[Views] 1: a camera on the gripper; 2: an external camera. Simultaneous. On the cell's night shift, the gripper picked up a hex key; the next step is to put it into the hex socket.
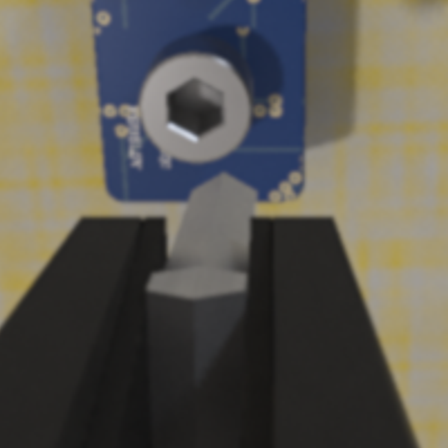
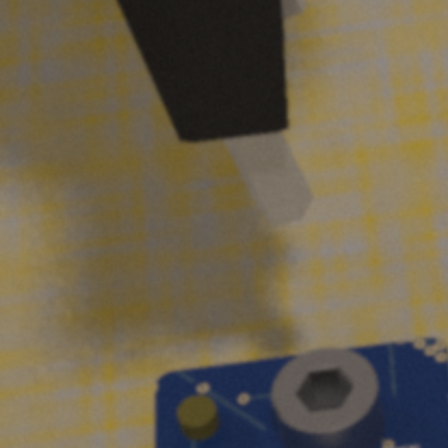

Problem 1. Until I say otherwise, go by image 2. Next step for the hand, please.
Tilt the hex key's rear end 10° to the right, pivoting on its tip. Move the hex key 5.5 mm toward the viewer. Then slide it straight in.
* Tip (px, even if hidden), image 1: x=224, y=207
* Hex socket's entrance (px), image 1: x=195, y=109
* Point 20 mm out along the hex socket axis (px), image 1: x=185, y=159
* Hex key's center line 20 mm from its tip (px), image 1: x=214, y=256
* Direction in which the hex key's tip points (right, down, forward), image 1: [0.01, -0.28, 0.96]
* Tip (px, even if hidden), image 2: x=287, y=206
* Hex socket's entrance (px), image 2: x=324, y=388
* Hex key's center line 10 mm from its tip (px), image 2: x=265, y=161
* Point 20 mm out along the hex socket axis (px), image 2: x=306, y=306
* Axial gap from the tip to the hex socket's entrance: 36.2 mm
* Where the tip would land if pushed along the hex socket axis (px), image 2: x=320, y=360
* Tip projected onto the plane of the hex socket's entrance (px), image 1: x=234, y=107
